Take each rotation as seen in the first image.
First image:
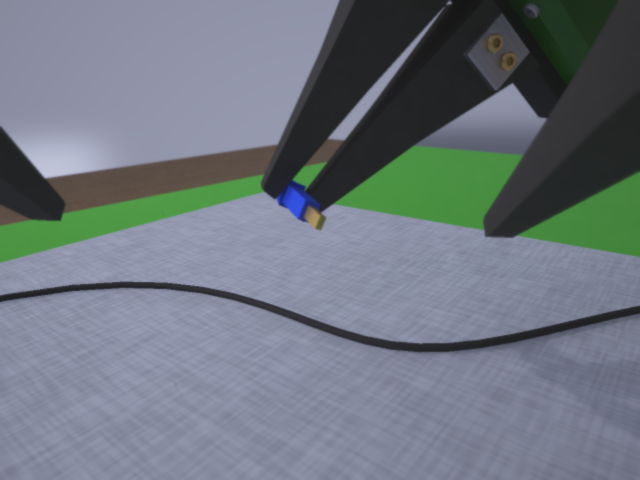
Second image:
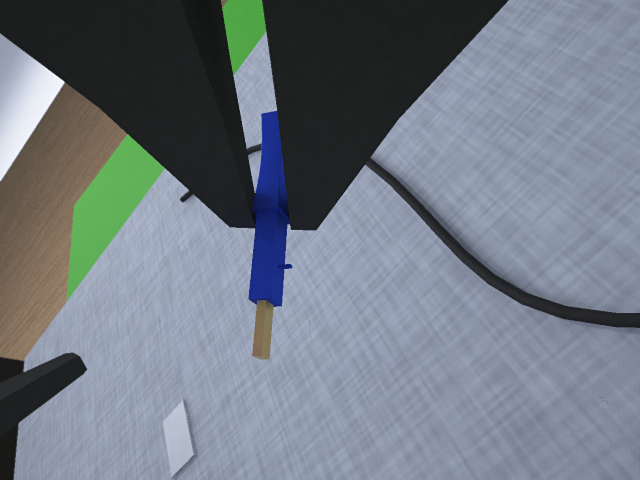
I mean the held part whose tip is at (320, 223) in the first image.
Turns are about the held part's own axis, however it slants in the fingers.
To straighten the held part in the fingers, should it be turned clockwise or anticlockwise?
clockwise
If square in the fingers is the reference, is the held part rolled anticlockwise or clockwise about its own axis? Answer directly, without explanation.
anticlockwise
